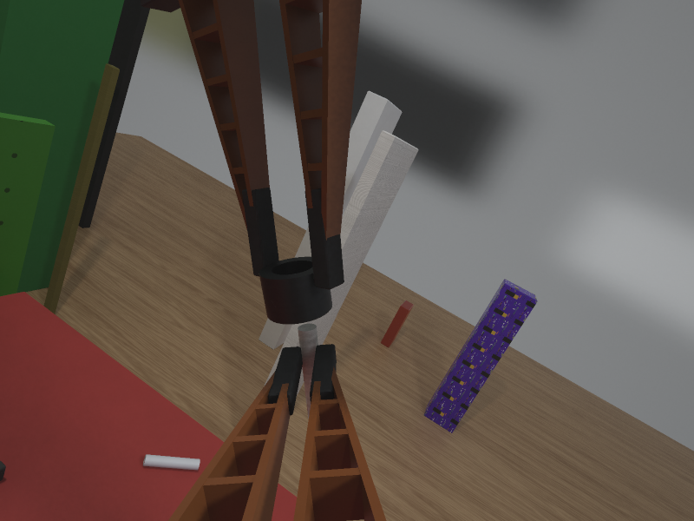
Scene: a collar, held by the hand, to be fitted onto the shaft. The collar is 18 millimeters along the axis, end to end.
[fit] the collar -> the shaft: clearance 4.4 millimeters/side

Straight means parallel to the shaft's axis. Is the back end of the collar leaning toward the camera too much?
Yes
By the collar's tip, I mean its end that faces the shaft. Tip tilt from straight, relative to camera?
2° away from the camera.
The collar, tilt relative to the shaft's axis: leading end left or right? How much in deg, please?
right, 3 deg
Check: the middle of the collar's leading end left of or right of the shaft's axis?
left
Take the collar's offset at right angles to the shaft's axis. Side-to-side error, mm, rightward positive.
-2.1 mm
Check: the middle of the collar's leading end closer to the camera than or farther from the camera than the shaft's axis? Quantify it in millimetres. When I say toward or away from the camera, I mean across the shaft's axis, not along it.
closer, 5.8 mm
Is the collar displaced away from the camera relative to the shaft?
No
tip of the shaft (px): (307, 327)
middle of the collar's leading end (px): (300, 309)
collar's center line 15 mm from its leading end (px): (294, 275)
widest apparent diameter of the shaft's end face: 19 px
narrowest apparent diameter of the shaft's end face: 7 px
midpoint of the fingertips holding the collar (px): (296, 279)
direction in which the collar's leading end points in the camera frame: [0.12, 0.95, 0.30]
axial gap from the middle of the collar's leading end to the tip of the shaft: 10.4 mm
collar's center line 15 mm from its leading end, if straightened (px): (296, 274)
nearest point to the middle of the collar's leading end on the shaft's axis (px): (304, 304)
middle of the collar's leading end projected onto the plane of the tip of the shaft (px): (302, 333)
